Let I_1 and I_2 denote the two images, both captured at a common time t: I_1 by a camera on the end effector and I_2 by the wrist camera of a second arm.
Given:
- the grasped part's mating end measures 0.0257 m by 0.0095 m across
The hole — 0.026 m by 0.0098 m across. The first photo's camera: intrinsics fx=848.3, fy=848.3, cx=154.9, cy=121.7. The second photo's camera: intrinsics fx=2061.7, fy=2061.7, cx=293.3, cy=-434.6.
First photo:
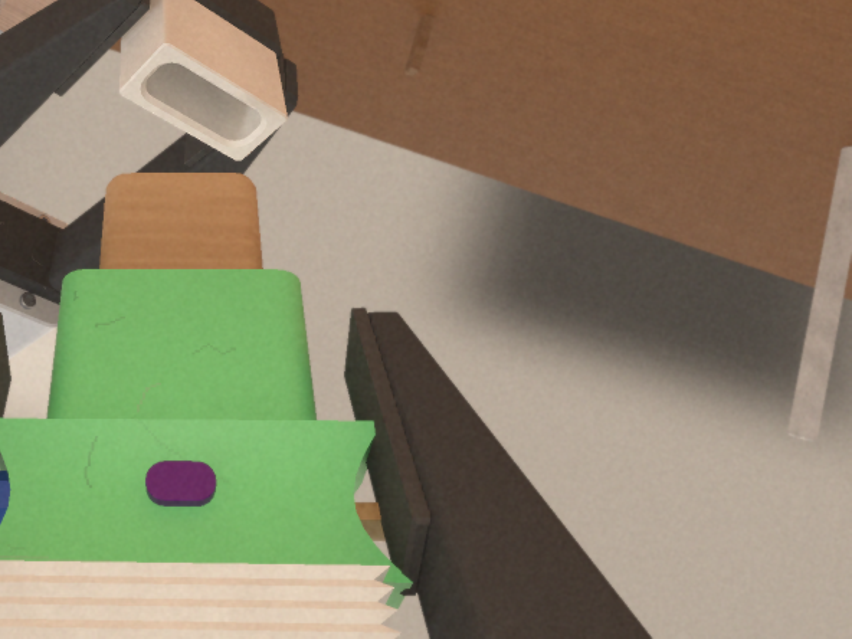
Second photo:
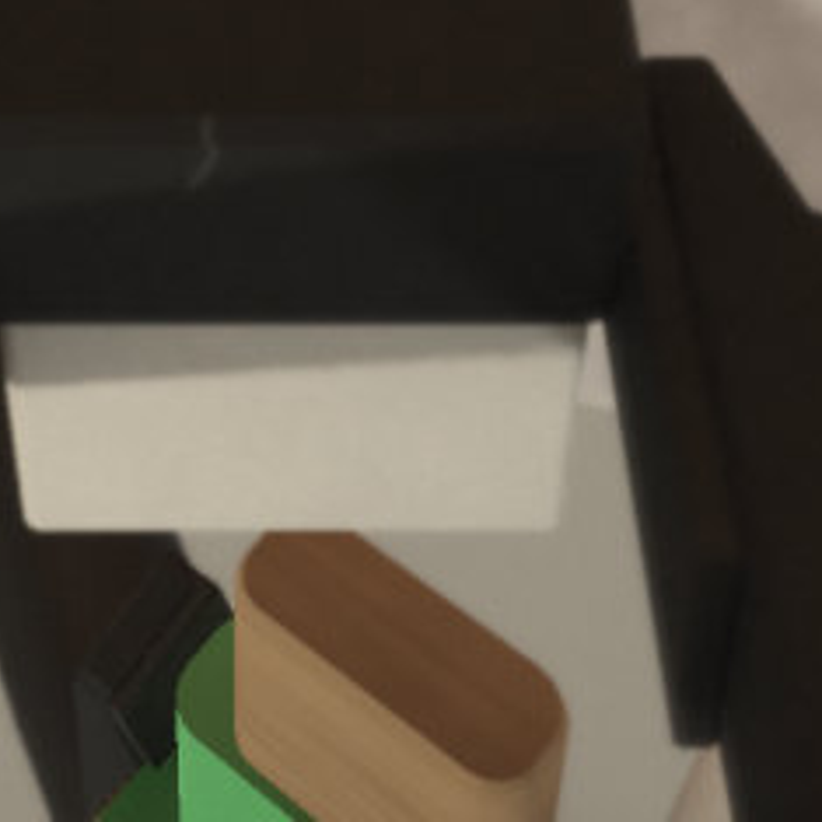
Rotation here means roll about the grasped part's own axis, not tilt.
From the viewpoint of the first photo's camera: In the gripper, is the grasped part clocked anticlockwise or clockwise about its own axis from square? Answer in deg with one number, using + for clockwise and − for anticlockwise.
0
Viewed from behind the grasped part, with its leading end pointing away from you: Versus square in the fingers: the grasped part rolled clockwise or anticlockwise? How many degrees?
0 degrees
